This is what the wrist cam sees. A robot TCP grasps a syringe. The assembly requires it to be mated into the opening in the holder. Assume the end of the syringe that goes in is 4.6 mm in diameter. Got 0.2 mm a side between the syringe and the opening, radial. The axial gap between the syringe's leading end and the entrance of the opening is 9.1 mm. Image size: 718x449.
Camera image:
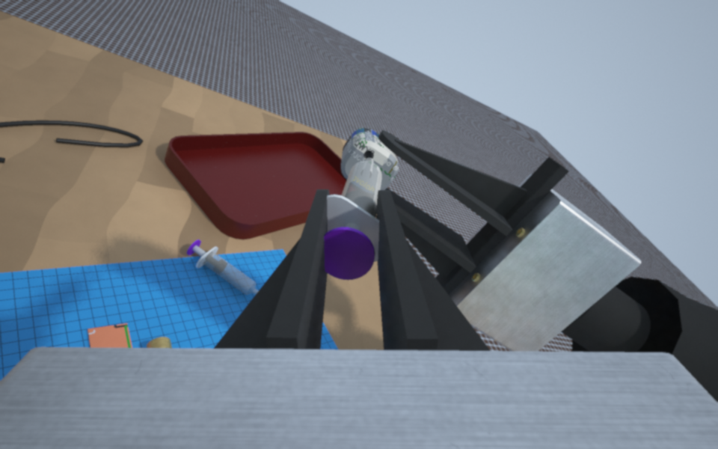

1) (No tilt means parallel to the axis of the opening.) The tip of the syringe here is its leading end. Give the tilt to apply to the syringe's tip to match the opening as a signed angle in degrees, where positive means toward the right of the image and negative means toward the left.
-6°
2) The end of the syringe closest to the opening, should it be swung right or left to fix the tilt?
It should be swung left.
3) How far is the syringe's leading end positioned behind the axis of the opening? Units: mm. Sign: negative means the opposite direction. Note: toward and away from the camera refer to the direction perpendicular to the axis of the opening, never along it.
0.1
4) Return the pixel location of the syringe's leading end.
[369, 161]
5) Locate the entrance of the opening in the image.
[368, 155]
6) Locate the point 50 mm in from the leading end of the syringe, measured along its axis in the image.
[358, 205]
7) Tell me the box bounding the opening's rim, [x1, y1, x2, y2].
[363, 150, 373, 160]
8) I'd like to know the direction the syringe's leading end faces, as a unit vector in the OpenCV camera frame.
[0.11, -0.44, 0.89]
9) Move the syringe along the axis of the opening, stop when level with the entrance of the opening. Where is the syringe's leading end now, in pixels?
[368, 155]
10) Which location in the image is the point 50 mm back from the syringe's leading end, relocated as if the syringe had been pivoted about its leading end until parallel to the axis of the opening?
[373, 206]
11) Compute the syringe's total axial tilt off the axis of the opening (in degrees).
6°
